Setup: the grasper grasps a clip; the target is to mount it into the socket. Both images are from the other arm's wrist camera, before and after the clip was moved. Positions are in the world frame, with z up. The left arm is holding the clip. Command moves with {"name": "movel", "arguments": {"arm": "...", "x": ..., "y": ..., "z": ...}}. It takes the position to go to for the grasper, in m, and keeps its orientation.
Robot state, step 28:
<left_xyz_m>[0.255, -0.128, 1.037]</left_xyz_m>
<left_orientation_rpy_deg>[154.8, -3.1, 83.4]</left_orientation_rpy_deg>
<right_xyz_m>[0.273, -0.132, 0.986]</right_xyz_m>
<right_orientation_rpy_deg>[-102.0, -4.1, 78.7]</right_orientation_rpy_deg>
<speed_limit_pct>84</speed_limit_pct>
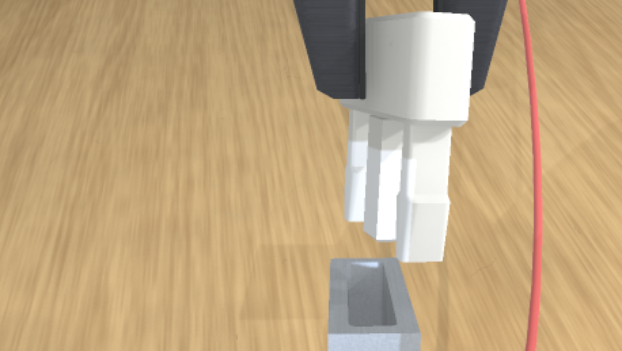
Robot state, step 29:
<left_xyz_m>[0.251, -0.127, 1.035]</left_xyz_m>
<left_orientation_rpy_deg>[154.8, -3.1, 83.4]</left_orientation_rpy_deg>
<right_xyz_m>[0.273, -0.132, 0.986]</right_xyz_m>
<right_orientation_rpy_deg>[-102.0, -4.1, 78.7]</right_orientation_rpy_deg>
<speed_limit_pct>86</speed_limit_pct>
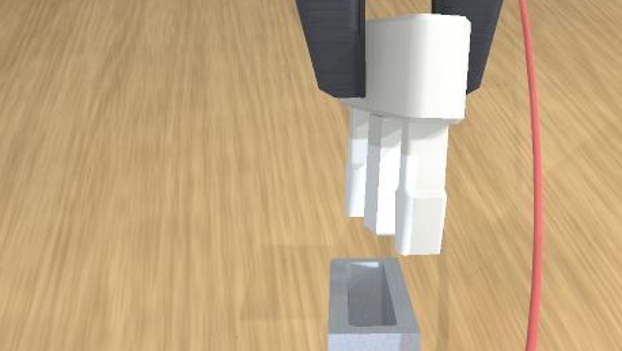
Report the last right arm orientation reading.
[-102.0, -4.1, 78.7]
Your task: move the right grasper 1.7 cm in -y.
{"name": "movel", "arguments": {"arm": "right", "x": 0.273, "y": -0.149, "z": 0.986}}
